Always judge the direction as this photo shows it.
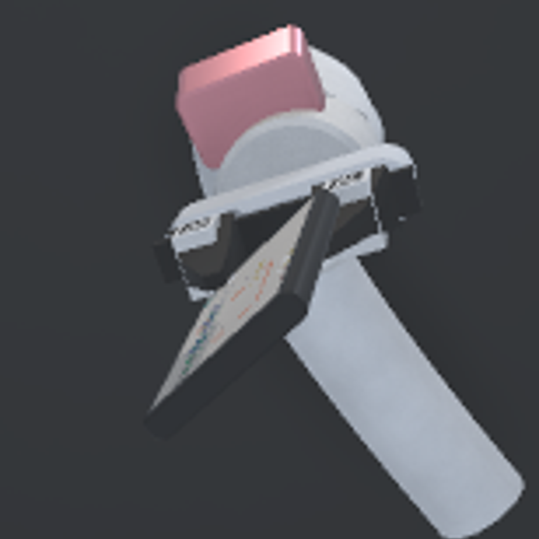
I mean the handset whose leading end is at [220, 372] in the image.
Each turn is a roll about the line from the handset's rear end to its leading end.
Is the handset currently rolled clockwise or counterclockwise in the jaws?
Counterclockwise
